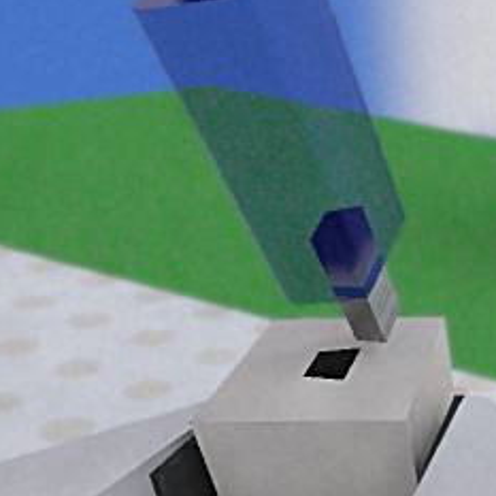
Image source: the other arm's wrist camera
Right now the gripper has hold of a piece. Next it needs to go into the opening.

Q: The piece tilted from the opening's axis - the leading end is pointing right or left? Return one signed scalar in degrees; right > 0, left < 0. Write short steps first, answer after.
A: Leading end at (378, 325)
20 mm back along its center line: (287, 114)
If it were straight, that would be at (333, 95)
The difference has a component of 49.8 px left
At about 13.17 px/mm, that's 49.8 / 13.17 = 3.8 mm
Its tail end leans asin(3.8 / 20) = 11° that way, so its leading end points right
=> 11

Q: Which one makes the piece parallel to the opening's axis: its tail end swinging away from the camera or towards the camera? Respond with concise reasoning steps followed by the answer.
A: If it were straight, the piece would be seen about 67° from end-on
It's seen about 58° from end-on
Its tail end leans 67 - 58 = 9° towards the camera, so its leading end points away from the camera
=> away

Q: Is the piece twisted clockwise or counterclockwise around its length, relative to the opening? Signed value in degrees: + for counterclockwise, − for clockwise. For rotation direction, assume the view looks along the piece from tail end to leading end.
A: -6

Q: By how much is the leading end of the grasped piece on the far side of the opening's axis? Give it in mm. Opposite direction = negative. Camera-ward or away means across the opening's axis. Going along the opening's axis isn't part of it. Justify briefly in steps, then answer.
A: Leading end at (378, 325), opening at (332, 363)
Gap along the axis ≈ 1.4 mm
Pushed straight in, it lands at (381, 338)
Its miss has a component of 16.9 px away from the camera
Scale that way ≈ 4.48 px/mm
Offset = 16.9 / 4.48 = 3.8 mm
=> 3.8

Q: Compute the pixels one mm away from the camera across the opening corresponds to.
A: 4.7

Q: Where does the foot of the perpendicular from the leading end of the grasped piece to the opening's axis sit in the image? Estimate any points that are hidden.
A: (328, 349)

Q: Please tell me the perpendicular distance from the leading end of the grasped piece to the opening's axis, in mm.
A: 6.2 mm
